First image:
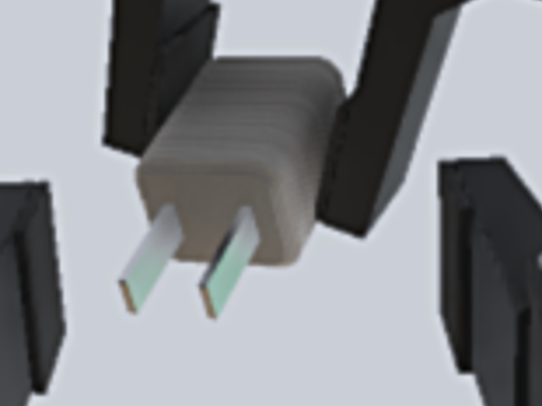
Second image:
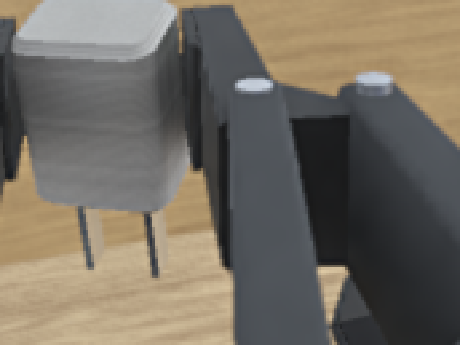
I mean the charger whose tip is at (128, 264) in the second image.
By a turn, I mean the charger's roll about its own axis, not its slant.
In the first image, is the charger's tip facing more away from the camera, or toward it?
toward
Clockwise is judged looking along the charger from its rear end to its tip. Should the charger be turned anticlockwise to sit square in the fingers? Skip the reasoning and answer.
yes
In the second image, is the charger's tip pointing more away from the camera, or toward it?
away
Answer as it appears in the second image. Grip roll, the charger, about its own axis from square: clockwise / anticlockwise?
clockwise
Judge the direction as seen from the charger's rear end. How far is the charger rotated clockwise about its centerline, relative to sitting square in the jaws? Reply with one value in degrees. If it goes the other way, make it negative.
19
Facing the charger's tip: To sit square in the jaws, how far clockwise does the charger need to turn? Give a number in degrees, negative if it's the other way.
19
